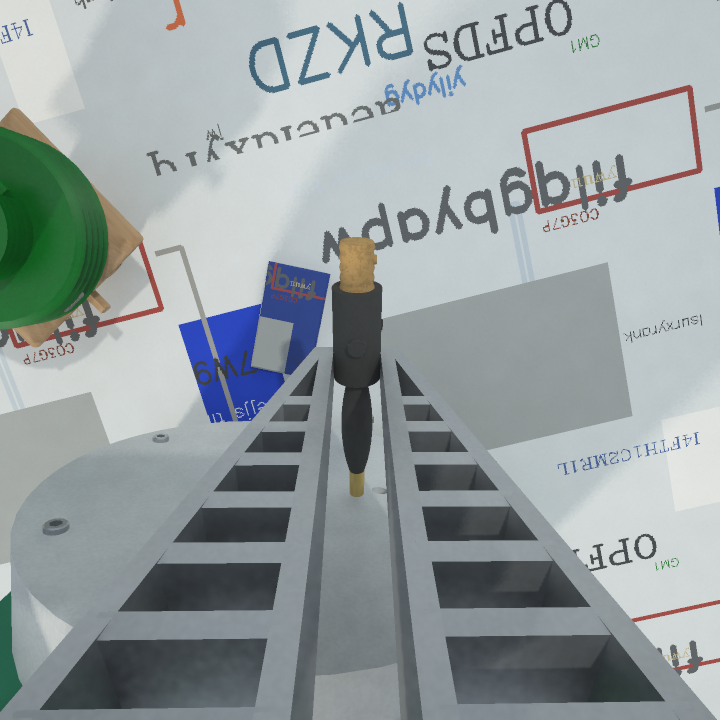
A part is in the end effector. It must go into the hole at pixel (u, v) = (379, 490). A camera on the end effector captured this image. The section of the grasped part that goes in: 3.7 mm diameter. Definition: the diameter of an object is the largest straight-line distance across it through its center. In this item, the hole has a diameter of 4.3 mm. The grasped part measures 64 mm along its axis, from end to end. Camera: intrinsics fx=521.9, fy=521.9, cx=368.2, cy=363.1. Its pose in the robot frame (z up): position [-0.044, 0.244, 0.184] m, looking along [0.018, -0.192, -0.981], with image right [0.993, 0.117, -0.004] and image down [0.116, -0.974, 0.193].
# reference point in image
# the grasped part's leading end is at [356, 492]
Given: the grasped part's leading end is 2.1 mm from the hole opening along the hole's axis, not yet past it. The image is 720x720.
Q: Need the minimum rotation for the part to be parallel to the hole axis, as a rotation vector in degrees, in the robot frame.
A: [-17, 0, -6]
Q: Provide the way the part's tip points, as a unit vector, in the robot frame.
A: [0.10, -0.95, -0.29]
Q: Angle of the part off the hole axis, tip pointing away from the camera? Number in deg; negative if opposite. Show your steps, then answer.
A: If it were straight, the part would be seen about 65° from end-on
It's seen about 48° from end-on
Its back end leans 65 - 48 = 17° towards the camera, so its tip points away from the camera
Answer: 17
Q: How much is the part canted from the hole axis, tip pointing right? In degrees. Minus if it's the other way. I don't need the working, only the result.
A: 5
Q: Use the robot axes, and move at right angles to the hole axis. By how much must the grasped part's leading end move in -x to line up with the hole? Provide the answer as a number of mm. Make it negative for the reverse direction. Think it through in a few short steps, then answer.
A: Move right ≈ 5.9 mm, along [1.00, 0.00, 0.05]
Move away from the camera ≈ 7.6 mm, along [0.05, 0.00, -1.00]
x: 5.9 × 1.0 + 7.6 × 0.05 = 6.3 mm
Answer: -6.3
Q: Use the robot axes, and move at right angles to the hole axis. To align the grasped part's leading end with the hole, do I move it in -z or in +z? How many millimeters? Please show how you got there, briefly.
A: Move right ≈ 5.9 mm, along [1.00, 0.00, 0.05]
Move away from the camera ≈ 7.6 mm, along [0.05, 0.00, -1.00]
z: 5.9 × 0.05 + 7.6 × -1.0 = -7.3 mm
Answer: 7.3 mm -z
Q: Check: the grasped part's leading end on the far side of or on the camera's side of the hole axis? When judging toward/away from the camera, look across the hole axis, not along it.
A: Camera's side
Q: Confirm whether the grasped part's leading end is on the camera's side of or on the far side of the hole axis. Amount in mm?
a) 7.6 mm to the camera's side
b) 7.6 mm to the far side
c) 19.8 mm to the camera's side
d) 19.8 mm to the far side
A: a
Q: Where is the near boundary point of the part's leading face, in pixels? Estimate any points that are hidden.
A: [356, 497]
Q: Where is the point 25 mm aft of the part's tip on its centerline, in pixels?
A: [356, 409]
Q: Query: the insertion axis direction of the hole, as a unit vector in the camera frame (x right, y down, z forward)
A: [-0.12, 0.97, 0.19]
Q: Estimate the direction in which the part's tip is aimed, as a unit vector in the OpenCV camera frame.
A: [-0.01, 0.88, 0.47]
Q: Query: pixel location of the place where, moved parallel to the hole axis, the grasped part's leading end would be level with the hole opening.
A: [355, 500]
